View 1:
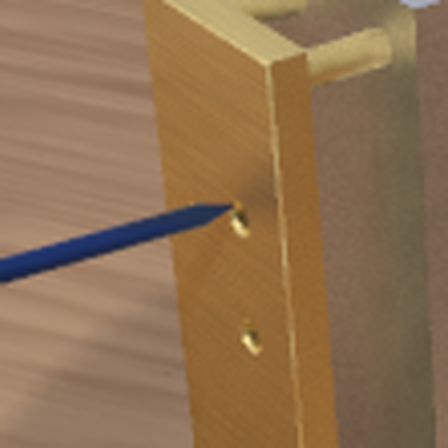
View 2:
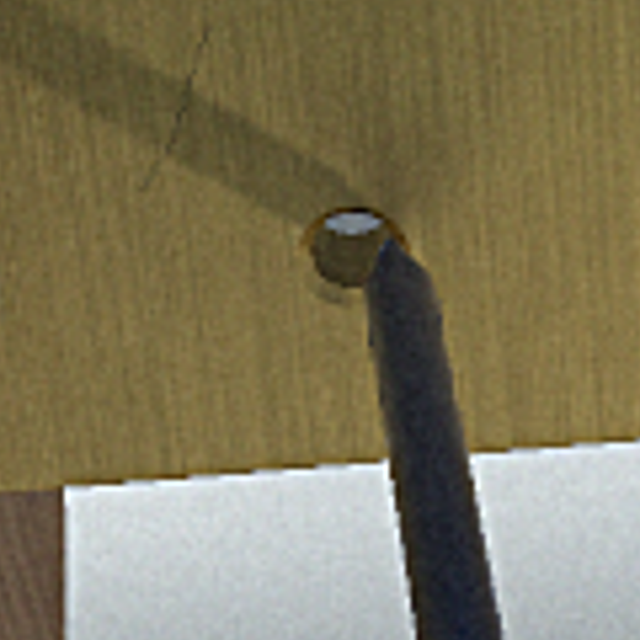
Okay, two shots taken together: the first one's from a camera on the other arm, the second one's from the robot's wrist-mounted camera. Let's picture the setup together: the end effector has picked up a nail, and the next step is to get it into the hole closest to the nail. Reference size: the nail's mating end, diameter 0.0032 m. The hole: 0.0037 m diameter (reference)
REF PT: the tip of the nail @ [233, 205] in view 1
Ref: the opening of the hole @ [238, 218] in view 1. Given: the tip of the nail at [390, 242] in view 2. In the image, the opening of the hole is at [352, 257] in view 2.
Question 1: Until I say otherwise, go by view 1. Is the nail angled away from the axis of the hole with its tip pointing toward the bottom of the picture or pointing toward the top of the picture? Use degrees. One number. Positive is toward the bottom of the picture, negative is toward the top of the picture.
3
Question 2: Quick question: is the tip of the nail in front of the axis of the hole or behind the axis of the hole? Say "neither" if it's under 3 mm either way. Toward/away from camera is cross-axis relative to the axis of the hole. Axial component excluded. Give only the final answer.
neither
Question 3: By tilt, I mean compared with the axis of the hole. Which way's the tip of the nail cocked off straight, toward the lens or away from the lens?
Away
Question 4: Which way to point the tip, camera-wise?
Toward the camera.
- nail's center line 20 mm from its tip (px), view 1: [93, 245]
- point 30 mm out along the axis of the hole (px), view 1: [25, 293]
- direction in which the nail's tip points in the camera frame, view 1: [0.75, -0.28, 0.60]
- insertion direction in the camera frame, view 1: [0.75, -0.34, 0.57]
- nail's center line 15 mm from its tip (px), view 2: [421, 421]
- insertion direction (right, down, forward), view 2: [-0.01, -0.52, 0.86]
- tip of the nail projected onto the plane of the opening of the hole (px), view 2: [389, 240]
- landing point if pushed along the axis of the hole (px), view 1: [234, 205]
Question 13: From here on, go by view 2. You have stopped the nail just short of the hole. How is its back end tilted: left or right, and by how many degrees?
Right, 4°
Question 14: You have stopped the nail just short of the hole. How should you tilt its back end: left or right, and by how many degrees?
Left, 4°
